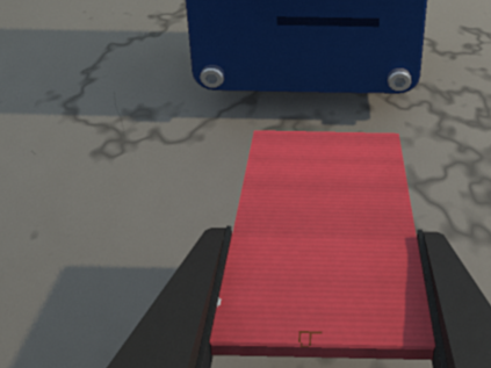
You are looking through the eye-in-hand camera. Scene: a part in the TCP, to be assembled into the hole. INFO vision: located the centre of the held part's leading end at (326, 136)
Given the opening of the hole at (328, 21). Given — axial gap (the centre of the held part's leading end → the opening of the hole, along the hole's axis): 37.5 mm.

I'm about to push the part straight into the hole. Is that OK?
Yes. It's lined up and straight, so push it straight in.

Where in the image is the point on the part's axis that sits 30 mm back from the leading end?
(322, 332)

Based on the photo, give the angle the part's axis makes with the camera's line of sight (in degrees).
42°

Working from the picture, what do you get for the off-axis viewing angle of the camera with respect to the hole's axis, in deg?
30°

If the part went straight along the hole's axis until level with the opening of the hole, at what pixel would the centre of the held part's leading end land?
(328, 21)
